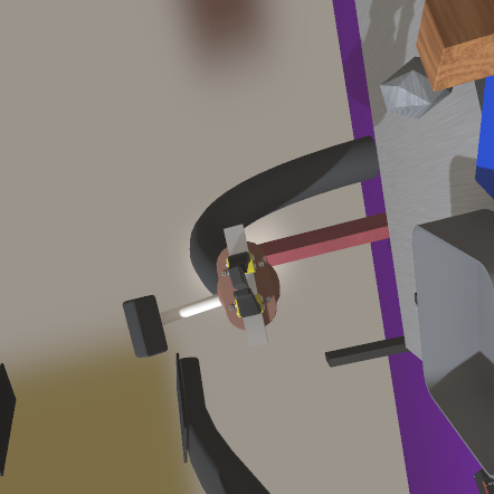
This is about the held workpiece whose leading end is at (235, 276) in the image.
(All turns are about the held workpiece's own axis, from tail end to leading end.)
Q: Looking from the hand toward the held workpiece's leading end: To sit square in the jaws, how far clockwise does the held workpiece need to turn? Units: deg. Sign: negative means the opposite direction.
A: -6
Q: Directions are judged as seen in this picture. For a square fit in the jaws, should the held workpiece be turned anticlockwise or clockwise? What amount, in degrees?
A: clockwise, 6°
